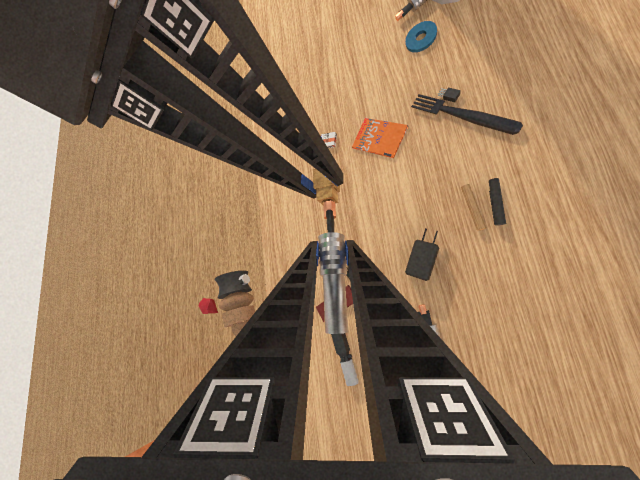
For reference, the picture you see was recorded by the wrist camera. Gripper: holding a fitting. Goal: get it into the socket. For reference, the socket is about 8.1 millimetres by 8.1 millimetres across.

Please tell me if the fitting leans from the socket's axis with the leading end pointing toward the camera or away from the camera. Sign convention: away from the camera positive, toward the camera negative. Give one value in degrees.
0
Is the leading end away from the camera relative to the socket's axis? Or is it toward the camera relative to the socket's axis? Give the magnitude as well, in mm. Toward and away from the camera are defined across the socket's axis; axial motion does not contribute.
toward, 4 mm
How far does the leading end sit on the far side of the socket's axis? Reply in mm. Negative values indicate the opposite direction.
-4
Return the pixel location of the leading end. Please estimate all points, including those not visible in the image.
[329, 203]
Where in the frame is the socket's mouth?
[327, 201]
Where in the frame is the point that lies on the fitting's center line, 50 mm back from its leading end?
[333, 278]
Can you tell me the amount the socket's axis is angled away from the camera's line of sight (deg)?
66°
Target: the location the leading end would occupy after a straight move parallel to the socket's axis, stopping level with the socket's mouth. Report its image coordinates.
[329, 198]
